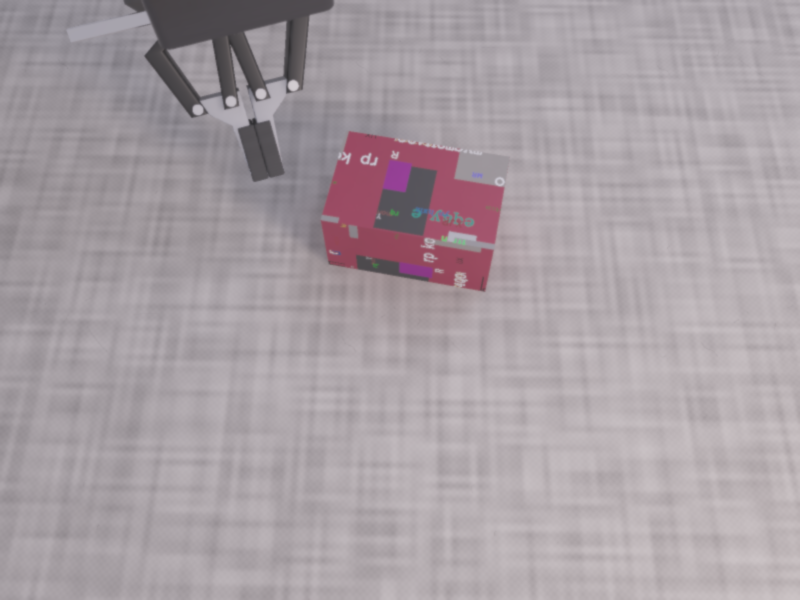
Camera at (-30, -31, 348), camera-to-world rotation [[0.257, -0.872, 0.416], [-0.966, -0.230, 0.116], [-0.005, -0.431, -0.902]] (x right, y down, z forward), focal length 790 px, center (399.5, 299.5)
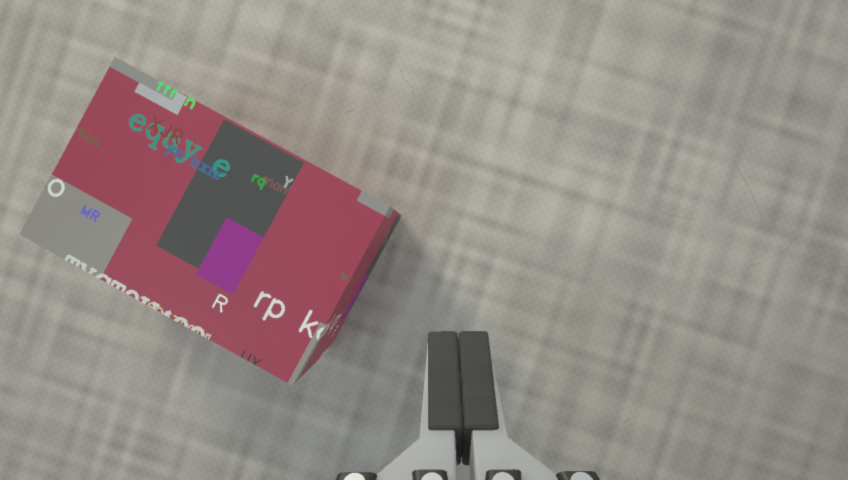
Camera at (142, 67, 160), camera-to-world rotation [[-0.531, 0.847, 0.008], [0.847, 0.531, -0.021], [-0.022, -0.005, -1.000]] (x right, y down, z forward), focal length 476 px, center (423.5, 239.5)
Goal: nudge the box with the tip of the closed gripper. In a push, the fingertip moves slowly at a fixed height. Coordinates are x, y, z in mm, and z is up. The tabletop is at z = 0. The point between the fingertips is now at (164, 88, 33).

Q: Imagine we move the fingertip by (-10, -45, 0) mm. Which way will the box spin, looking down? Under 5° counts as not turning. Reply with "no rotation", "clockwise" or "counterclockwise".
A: counterclockwise
